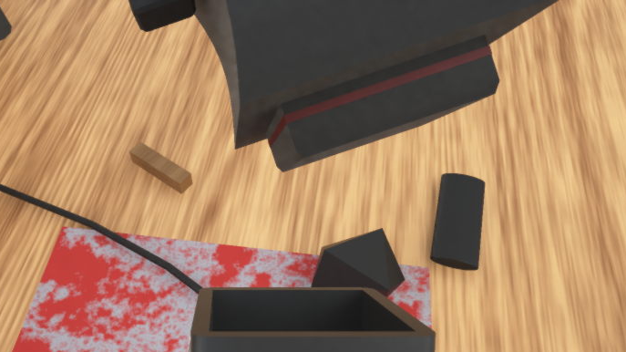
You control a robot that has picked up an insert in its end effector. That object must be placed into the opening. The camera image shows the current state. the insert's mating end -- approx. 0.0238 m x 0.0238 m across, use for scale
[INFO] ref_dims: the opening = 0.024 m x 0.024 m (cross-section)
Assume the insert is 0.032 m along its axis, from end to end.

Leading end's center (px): [372, 139]
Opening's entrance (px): [298, 307]
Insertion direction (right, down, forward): [0.00, 1.00, 0.09]
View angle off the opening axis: 76.9°
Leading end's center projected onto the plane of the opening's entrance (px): [368, 308]
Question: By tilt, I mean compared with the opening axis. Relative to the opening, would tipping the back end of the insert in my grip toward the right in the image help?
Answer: Yes
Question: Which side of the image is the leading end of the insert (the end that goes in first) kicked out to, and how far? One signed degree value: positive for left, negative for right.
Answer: -18.8°
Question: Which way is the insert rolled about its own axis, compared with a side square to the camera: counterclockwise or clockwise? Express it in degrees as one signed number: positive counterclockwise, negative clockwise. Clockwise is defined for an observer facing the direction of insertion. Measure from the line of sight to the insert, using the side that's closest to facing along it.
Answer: 16.2
